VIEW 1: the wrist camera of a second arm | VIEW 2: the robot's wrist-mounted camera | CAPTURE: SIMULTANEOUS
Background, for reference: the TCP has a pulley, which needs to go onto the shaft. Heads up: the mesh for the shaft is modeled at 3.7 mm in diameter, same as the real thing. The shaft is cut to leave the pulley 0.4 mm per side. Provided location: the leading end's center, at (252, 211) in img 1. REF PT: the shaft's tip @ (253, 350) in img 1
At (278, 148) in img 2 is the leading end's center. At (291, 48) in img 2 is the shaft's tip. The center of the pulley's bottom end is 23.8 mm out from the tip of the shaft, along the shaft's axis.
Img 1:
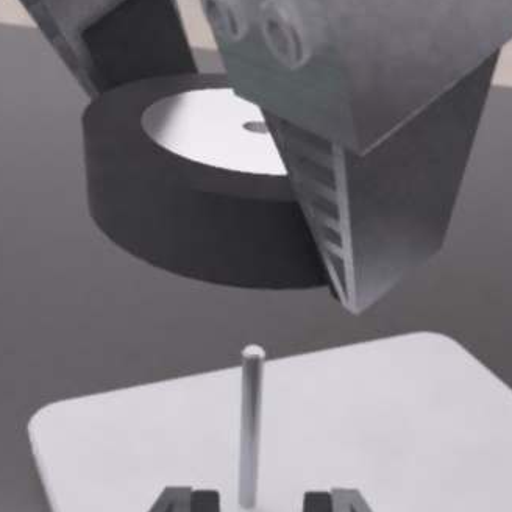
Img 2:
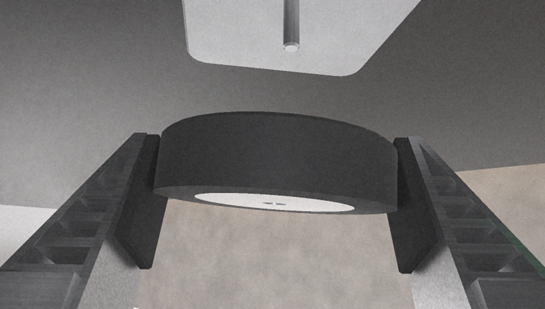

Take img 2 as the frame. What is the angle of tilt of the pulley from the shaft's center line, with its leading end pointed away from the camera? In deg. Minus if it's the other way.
-1.1
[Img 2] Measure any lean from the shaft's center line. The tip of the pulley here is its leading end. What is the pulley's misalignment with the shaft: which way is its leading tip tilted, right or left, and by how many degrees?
Right, 3.4 degrees
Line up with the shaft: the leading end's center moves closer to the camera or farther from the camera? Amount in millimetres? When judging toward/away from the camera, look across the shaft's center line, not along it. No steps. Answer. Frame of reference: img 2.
3.0 mm farther
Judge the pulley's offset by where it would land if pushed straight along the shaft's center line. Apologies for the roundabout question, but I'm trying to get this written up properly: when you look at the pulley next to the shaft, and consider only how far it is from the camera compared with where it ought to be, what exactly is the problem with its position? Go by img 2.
It's too close to the camera
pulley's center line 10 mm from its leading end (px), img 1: (259, 133)
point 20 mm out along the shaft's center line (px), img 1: (258, 228)
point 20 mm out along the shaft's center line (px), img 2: (290, 134)
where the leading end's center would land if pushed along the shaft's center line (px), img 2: (279, 41)
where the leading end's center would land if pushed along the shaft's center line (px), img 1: (247, 362)
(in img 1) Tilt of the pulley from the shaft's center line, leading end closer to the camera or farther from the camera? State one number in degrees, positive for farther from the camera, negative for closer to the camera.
2.1
